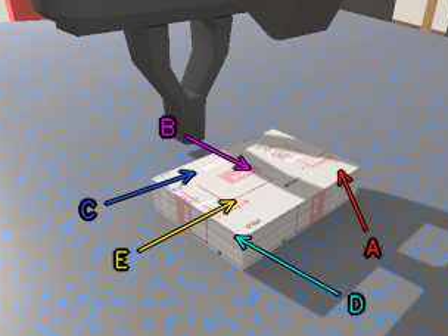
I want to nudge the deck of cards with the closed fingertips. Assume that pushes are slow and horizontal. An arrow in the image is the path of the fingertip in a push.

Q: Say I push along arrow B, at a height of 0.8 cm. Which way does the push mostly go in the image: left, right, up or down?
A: right

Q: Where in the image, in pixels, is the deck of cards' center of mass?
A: (260, 186)

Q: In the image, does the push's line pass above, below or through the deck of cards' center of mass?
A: Above it

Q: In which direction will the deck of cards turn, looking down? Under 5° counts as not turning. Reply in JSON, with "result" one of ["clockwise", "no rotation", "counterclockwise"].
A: {"result": "clockwise"}
